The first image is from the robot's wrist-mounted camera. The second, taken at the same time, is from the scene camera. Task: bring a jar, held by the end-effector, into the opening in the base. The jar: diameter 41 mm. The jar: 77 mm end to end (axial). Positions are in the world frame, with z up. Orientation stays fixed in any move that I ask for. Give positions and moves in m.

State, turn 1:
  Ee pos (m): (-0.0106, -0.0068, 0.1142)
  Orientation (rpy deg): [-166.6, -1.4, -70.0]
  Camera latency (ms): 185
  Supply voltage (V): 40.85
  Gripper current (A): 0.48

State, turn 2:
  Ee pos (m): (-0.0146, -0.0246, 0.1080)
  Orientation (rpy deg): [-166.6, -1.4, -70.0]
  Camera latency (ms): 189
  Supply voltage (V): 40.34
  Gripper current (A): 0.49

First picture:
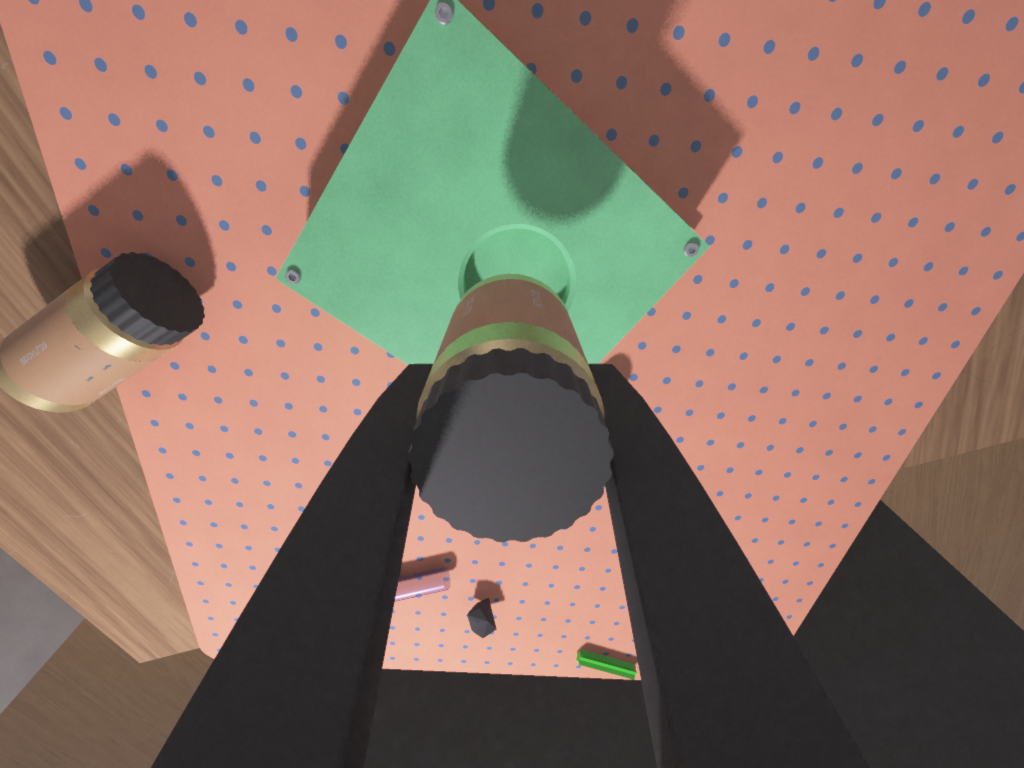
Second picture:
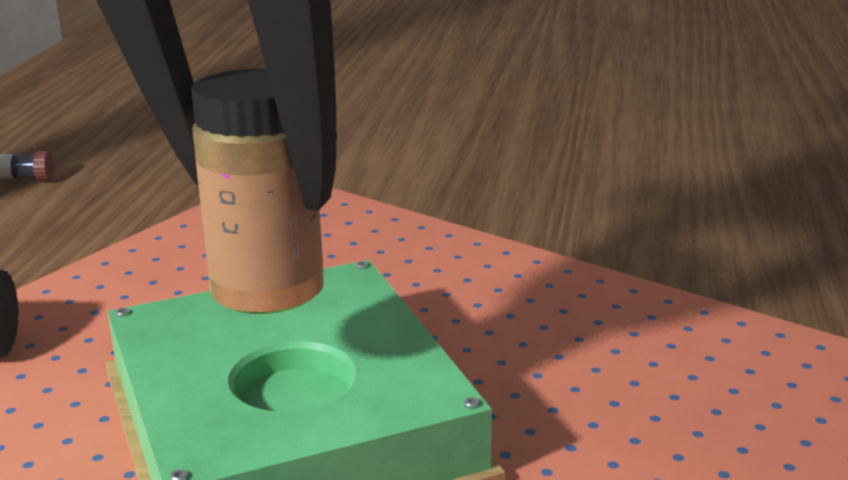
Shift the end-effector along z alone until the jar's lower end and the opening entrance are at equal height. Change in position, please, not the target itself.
(0.0000, 0.0000, -0.0385)
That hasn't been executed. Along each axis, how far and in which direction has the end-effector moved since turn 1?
(-0.0040, -0.0178, -0.0062)
